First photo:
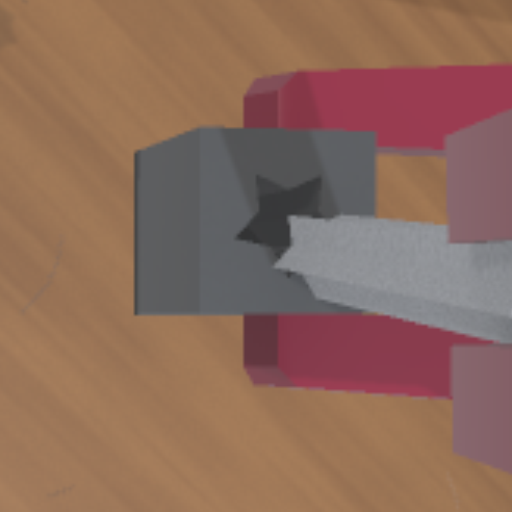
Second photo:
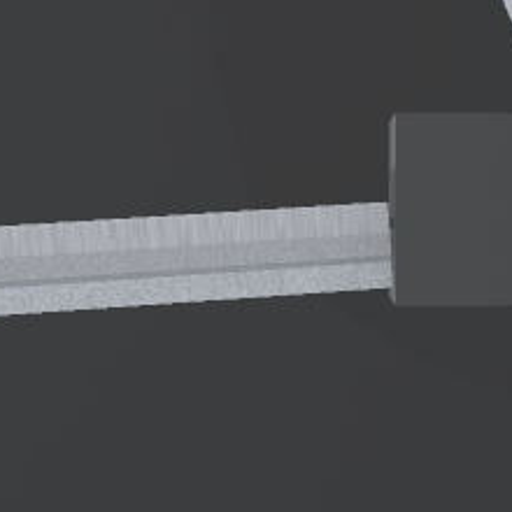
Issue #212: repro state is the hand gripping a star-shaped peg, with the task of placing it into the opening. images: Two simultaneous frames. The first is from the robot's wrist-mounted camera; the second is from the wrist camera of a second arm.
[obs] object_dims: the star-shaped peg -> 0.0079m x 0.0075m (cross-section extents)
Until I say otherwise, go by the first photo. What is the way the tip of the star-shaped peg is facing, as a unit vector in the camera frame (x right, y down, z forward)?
[-0.32, -0.04, 0.94]

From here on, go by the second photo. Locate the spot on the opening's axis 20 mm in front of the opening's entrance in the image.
(164, 209)

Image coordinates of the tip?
(389, 240)

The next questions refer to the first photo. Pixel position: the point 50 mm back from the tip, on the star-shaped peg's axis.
(474, 278)

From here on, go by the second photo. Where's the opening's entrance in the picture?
(393, 209)

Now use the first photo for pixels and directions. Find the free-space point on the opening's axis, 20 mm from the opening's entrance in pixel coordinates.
(342, 212)

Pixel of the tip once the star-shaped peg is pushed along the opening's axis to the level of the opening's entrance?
(314, 252)

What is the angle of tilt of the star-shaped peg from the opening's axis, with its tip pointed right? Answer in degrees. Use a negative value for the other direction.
0

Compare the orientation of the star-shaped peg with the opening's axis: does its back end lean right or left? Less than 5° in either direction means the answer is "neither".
neither

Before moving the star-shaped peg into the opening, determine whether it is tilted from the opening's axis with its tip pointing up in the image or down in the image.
Up

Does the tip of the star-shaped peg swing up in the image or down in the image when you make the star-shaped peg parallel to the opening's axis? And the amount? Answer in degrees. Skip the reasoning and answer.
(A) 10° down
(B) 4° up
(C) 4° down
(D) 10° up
C

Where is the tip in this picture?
(315, 252)

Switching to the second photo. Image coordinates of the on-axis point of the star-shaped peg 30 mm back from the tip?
(37, 264)

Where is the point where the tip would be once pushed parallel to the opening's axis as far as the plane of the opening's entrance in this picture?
(393, 240)

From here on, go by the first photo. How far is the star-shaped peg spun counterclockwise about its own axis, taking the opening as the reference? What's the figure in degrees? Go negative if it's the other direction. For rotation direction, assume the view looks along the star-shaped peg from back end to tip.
2

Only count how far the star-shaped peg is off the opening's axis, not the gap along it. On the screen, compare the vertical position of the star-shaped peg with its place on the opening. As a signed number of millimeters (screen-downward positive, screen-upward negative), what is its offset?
+2.8 mm

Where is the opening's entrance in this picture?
(289, 221)

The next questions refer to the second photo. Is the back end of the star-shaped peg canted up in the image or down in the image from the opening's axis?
Down

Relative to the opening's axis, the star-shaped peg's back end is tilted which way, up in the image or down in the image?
Down

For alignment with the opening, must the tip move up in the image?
Yes
